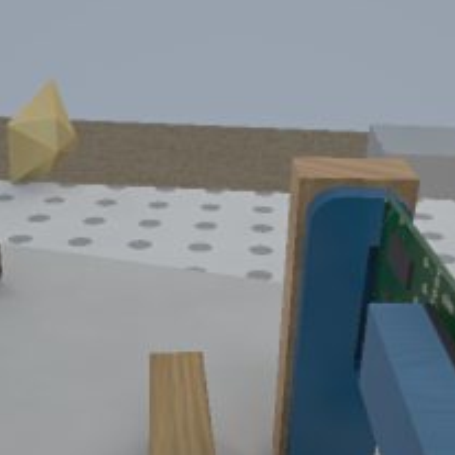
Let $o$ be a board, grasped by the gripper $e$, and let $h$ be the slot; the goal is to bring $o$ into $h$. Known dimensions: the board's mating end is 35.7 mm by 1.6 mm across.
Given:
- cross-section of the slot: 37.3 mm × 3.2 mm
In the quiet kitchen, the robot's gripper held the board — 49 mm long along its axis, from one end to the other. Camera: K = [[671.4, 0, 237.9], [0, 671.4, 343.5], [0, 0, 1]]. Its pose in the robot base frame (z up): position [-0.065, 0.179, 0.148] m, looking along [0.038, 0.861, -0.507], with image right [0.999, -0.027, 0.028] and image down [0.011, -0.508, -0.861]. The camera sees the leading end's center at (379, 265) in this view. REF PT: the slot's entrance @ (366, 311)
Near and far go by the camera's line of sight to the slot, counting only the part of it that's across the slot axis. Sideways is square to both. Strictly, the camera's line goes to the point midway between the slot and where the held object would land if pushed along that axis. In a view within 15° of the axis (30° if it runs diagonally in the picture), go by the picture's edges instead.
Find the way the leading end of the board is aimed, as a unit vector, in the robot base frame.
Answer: [-0.06, 1.00, 0.05]

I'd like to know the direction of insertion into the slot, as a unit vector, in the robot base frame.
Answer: [0.00, 1.00, 0.00]

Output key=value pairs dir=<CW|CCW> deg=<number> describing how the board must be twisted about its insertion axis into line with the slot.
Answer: dir=CW deg=2

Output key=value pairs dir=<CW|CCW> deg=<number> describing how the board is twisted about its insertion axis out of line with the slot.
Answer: dir=CCW deg=2

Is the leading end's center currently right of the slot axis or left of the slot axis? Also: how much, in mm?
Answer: 7.7 mm right

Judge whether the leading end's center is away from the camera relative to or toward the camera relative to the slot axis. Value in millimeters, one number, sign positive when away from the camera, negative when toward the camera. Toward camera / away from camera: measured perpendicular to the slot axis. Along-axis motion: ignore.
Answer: -14.9

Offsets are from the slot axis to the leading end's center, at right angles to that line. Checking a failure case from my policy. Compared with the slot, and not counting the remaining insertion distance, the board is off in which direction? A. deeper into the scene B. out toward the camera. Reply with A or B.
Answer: B

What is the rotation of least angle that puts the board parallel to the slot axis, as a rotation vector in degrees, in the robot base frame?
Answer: [-3, 0, -4]

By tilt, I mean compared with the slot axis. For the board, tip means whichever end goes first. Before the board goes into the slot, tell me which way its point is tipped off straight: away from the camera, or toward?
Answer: Toward

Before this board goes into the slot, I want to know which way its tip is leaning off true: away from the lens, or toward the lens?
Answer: Toward the lens

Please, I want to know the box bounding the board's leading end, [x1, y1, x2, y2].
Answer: [368, 195, 392, 327]

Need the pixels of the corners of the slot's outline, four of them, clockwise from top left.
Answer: (369, 245), (381, 245), (363, 370), (352, 370)

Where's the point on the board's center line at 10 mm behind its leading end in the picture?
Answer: (391, 285)

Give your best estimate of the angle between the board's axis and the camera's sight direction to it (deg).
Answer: 32

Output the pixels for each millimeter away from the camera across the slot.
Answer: 3.2

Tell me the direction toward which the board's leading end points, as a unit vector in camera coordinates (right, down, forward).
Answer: [-0.09, -0.55, 0.83]

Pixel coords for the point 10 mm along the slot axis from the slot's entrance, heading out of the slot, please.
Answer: (373, 329)

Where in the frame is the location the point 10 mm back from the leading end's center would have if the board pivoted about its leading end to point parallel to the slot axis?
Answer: (388, 283)

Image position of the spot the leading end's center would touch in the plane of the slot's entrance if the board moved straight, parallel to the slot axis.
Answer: (373, 252)
